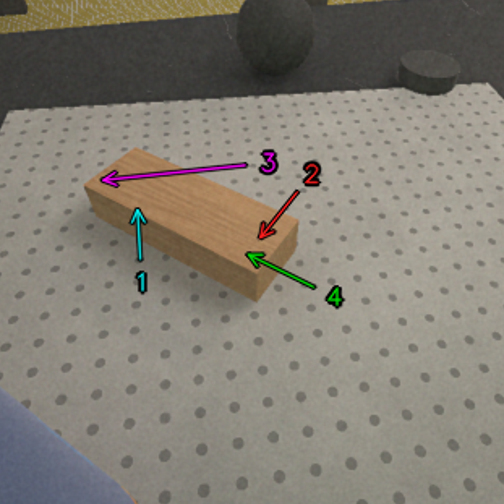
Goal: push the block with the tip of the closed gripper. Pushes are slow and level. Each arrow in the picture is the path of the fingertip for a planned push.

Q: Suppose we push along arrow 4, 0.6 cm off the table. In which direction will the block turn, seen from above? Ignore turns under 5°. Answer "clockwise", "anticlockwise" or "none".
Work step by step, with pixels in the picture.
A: The push goes from (313, 287) to (248, 254).
In the picture, it goes mostly left.
The center of mass is at (190, 218). Projected to the push's height, it's at (192, 225).
The push's line passes through the center of mass.
Pushing left, through the center of mass, slides it with almost no turn.
Answer: none
